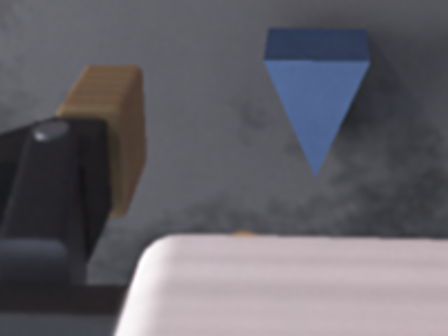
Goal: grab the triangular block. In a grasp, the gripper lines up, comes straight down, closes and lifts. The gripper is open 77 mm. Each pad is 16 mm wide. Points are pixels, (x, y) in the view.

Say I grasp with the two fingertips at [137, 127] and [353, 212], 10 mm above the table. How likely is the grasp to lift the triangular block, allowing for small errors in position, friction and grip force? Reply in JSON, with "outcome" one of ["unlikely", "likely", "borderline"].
{"outcome": "unlikely"}
